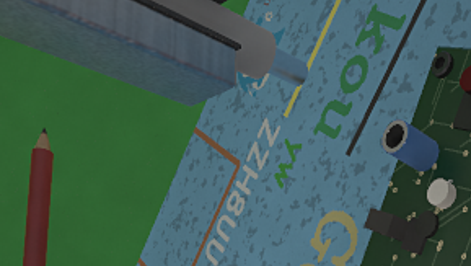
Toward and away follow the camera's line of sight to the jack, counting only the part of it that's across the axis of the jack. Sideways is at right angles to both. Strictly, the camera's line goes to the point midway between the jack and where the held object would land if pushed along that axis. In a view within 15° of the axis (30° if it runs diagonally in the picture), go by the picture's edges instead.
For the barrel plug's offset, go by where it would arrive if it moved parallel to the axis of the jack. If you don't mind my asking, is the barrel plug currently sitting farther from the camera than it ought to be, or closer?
farther
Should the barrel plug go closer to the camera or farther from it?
Closer
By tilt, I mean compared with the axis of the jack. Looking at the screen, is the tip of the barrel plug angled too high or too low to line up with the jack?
Too high
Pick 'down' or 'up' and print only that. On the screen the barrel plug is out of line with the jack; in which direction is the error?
up
